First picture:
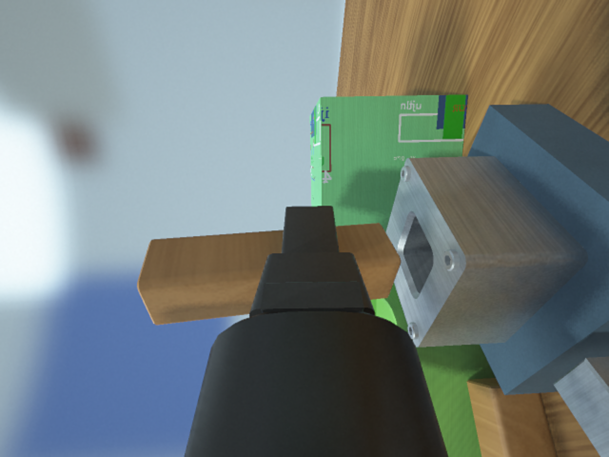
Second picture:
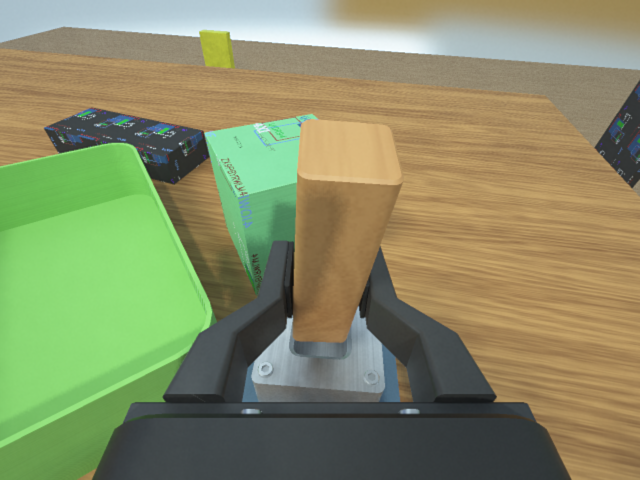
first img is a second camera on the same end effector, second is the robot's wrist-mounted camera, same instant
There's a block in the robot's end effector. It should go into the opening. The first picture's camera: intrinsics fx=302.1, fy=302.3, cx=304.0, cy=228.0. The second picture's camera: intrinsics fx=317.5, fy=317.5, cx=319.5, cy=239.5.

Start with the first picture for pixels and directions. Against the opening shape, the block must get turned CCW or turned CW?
CW
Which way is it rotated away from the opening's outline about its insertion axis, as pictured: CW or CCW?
CCW
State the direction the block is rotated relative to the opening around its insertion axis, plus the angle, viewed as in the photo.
counterclockwise, 4°
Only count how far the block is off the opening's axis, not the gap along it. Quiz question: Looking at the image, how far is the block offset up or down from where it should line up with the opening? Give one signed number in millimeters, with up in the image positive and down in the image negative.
-1.6 mm
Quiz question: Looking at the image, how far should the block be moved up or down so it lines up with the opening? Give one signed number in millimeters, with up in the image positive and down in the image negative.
+1.6 mm
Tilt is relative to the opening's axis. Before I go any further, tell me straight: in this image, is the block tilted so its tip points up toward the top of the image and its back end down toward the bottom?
Yes
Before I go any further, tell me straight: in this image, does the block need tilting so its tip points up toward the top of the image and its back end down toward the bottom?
No
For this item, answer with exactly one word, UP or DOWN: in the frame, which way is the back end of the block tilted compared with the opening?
DOWN
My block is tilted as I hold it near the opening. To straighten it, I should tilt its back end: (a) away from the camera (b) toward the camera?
a
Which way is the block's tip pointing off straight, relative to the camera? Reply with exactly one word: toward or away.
away
